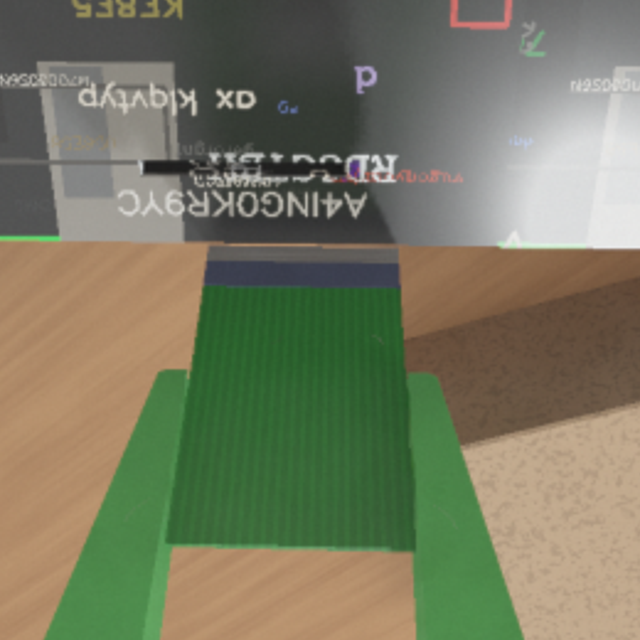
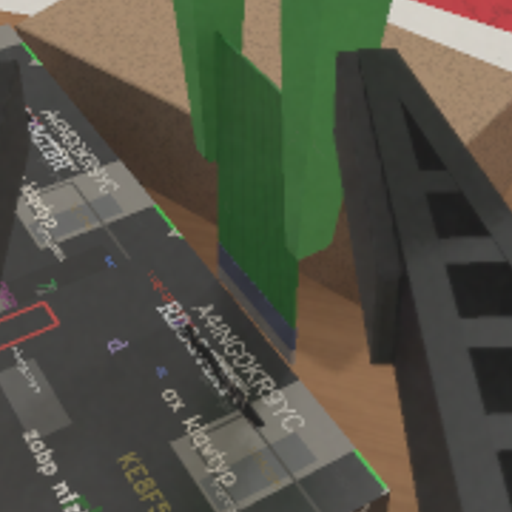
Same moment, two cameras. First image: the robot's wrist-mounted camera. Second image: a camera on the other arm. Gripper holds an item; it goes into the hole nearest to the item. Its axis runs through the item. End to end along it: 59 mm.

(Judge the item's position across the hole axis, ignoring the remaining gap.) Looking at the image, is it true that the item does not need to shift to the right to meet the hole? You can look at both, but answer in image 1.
Yes
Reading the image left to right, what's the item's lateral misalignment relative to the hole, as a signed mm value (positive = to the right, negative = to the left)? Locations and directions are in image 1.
+9 mm
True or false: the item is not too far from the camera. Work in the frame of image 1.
False
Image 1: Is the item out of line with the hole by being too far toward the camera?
No
